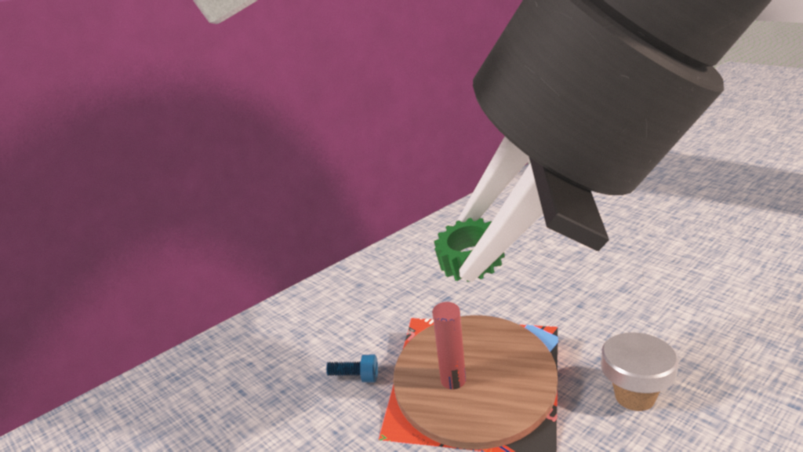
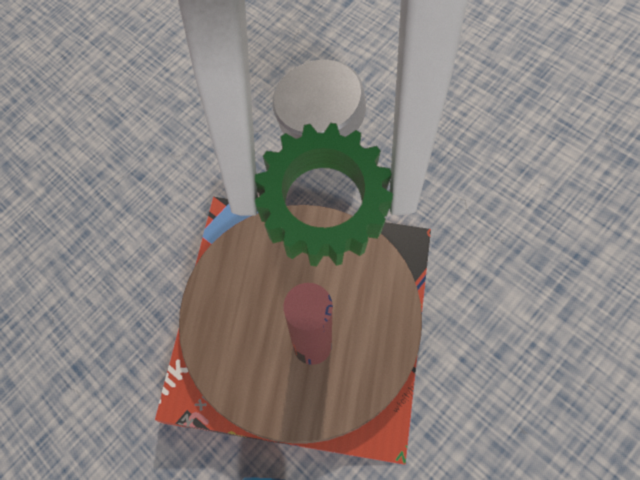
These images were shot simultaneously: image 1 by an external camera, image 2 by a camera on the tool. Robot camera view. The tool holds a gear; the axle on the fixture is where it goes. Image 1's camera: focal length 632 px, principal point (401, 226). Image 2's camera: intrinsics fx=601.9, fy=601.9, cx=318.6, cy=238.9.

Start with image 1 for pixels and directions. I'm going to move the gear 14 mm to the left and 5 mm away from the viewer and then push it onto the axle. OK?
No. Swing the gear's back end 9 deg to the right, pivoting on its leading end. Then make that move, and guide it straight on.
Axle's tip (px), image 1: (446, 311)
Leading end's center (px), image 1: (472, 259)
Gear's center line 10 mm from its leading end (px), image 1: (467, 241)
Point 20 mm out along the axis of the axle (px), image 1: (442, 279)
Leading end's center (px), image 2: (323, 204)
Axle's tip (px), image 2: (308, 306)
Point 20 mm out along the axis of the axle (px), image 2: (305, 282)
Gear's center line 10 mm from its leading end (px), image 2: (323, 189)
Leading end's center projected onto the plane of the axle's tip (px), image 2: (324, 257)
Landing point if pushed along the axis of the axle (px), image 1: (476, 316)
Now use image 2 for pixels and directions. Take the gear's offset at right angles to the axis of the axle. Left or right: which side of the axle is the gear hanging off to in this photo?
right
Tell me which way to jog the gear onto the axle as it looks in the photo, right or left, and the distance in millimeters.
Left, 5 millimeters
